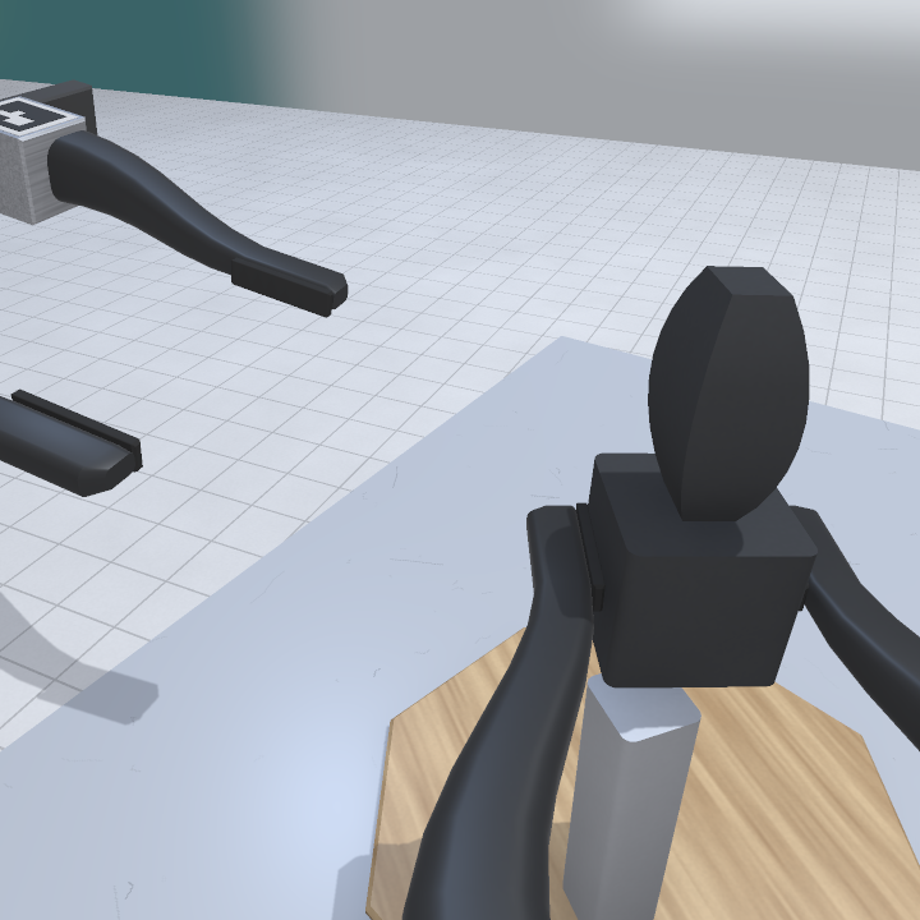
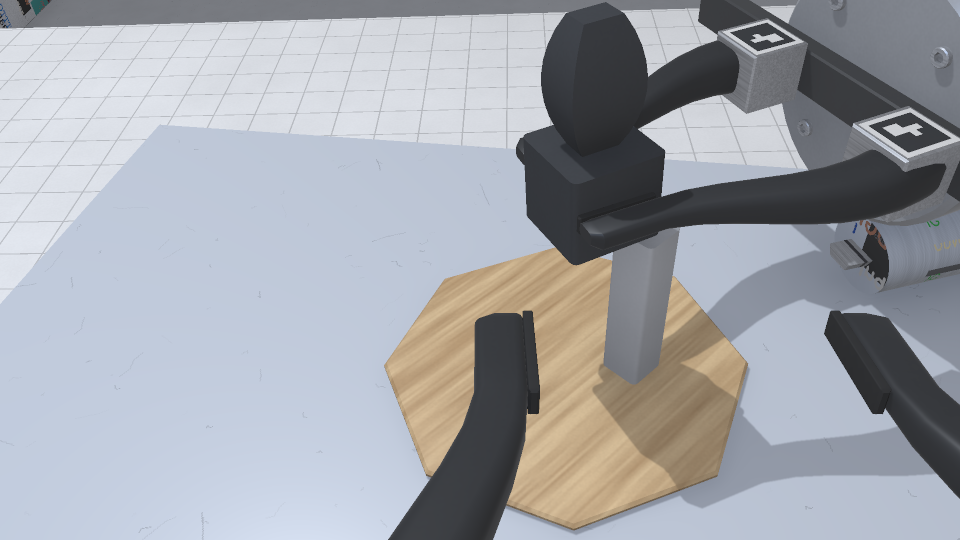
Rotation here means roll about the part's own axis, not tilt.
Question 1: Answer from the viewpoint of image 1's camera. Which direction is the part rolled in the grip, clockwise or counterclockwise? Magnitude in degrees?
counterclockwise, 3°
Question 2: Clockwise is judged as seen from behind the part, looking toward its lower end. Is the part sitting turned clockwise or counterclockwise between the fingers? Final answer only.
counterclockwise
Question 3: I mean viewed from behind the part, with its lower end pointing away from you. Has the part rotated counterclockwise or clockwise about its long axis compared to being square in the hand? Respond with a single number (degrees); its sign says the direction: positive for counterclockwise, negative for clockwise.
3
